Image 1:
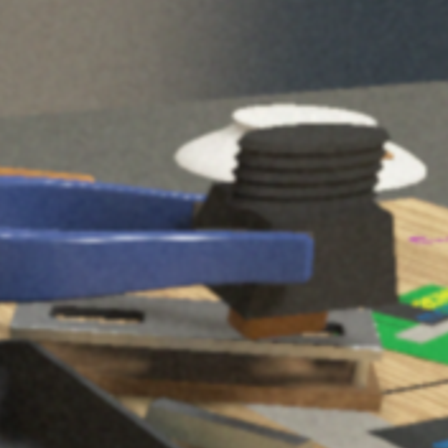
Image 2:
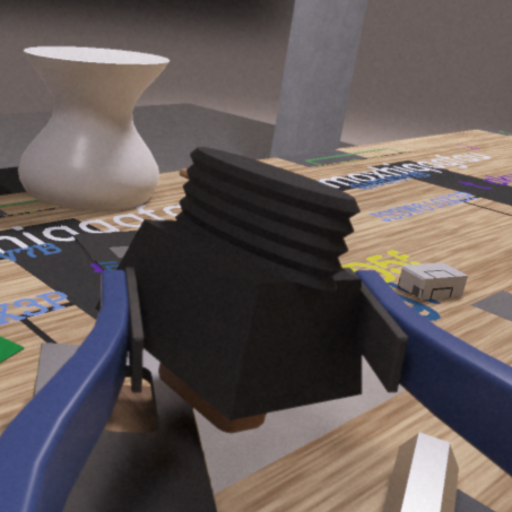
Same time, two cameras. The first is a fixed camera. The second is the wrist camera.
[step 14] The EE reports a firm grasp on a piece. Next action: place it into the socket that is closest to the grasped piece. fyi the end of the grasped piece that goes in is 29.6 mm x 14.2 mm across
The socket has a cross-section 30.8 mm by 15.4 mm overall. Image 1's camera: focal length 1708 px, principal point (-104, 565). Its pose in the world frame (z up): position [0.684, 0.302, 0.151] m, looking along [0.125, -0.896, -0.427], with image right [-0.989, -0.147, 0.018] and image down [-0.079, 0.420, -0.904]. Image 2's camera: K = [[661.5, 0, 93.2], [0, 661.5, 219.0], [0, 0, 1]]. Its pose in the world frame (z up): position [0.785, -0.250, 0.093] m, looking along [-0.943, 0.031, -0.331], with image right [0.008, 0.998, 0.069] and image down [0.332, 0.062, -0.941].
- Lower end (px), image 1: (275, 326)
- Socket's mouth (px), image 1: (295, 326)
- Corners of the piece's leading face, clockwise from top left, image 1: (224, 321), (302, 313), (326, 331), (247, 340)
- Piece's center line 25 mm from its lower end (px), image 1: (291, 249)
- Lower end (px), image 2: (207, 399)
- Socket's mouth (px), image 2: (127, 395)
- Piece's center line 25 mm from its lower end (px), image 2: (230, 310)
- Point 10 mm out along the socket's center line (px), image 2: (130, 363)
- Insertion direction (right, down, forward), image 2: [-0.07, 0.94, 0.33]
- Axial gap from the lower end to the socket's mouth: 5.5 mm
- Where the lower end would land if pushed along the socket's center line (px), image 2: (204, 417)
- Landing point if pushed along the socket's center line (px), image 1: (273, 343)
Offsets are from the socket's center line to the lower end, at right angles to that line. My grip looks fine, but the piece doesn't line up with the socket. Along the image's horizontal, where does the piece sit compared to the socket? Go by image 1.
To the left of it.
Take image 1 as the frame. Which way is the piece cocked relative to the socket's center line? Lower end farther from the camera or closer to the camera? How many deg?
7 degrees farther
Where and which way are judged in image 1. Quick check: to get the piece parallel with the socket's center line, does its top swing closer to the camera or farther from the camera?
Farther
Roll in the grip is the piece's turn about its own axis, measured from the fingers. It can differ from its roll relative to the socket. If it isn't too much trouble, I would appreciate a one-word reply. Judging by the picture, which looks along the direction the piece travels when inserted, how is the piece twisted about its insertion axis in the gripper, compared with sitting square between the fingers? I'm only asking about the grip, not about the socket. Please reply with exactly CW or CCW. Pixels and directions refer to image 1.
CCW
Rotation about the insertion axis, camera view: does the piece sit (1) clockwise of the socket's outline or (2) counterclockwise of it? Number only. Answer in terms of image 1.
2
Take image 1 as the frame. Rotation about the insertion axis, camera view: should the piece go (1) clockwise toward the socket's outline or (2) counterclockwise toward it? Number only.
1
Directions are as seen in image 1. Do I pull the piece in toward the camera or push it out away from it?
Push it out away from the camera, 20.4 mm.
